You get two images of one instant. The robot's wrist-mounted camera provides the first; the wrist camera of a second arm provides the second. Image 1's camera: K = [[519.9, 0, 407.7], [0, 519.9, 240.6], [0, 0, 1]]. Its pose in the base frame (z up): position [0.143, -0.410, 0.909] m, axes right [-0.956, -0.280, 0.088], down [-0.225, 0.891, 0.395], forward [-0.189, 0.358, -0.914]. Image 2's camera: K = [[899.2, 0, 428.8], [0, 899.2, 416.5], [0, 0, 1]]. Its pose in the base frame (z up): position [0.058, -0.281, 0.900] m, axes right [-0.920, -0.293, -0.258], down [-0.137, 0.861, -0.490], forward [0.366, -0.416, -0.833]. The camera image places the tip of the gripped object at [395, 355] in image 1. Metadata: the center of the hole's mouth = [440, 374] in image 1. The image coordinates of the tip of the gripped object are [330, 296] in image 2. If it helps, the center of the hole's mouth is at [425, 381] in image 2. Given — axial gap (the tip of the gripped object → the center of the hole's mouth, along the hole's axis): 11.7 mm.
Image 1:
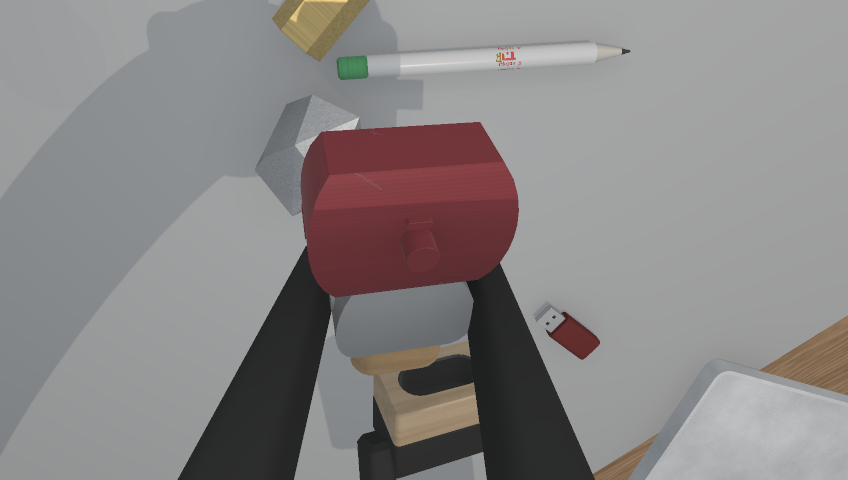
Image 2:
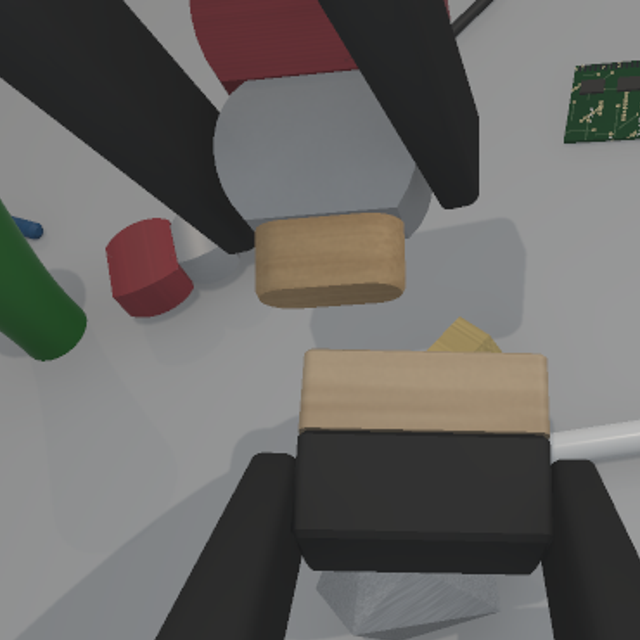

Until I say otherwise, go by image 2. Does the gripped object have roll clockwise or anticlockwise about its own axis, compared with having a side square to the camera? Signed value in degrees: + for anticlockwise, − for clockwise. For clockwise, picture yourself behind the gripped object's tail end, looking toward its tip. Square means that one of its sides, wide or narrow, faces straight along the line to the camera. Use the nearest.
-13
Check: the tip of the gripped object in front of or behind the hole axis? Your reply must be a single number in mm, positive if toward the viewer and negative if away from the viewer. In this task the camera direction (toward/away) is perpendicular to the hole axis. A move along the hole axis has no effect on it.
0.8
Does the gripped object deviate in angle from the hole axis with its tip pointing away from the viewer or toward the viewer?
Away
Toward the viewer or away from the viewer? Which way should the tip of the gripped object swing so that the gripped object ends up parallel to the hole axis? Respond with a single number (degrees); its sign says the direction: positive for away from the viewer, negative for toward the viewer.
-12
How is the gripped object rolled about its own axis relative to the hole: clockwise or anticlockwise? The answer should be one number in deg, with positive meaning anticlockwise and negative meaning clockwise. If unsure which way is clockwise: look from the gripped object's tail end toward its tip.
-8
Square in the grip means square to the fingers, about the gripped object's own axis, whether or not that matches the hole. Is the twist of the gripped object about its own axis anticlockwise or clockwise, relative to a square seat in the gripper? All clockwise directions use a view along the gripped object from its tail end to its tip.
Anticlockwise
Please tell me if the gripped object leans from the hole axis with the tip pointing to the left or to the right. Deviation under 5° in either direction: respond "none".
none
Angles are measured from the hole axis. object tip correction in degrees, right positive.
-4
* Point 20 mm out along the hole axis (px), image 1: [446, 312]
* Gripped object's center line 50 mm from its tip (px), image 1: [408, 182]
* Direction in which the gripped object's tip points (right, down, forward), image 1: [-0.06, 0.73, 0.68]
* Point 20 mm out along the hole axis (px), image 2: [428, 253]
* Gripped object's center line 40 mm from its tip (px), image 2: [326, 32]
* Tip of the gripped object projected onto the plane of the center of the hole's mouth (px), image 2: [325, 374]
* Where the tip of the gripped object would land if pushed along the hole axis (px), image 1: [393, 391]
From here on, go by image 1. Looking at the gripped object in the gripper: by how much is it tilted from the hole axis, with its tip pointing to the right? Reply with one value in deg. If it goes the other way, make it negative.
-2
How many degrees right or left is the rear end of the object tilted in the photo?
2° right.
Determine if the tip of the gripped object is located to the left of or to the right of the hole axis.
Left
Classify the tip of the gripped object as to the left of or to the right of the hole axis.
Left
